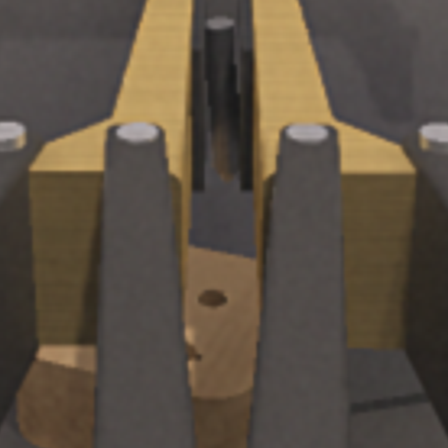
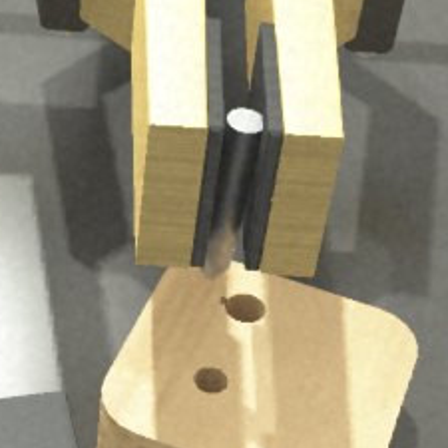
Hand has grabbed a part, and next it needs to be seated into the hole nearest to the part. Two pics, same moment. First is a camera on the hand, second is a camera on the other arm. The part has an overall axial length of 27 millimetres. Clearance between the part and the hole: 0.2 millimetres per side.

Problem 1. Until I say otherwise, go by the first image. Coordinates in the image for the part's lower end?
(227, 179)
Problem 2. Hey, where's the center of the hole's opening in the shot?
(212, 298)
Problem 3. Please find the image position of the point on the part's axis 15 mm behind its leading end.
(222, 94)
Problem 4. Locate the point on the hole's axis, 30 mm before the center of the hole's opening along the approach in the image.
(212, 136)
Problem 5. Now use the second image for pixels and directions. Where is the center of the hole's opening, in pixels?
(211, 379)
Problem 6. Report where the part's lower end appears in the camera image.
(210, 275)
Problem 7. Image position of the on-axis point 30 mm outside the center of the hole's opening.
(235, 231)
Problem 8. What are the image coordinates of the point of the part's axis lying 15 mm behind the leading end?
(229, 193)
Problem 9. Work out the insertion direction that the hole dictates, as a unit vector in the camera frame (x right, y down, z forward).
[-0.05, 0.75, 0.66]
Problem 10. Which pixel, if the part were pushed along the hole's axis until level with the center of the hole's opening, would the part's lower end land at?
(194, 380)
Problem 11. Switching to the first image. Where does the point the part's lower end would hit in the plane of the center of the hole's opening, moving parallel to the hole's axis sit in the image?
(227, 296)
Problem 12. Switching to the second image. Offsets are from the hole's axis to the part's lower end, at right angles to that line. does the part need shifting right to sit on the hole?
yes
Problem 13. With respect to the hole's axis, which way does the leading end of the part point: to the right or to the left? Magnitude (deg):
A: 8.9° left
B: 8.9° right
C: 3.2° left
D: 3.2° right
C
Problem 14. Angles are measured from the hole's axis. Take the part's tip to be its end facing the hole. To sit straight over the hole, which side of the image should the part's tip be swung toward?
Right
